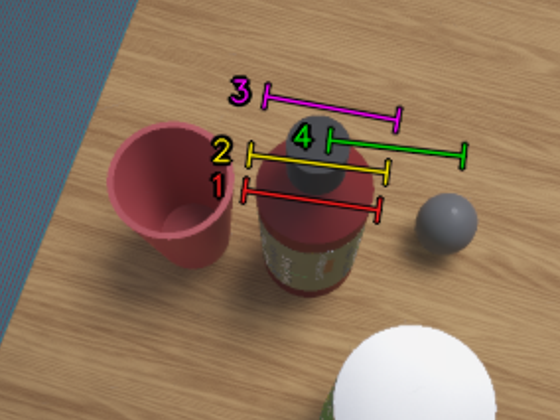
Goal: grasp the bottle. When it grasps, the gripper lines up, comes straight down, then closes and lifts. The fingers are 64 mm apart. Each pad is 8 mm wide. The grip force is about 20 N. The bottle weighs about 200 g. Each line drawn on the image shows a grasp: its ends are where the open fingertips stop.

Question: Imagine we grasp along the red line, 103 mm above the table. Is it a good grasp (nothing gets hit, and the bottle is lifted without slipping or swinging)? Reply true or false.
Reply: false
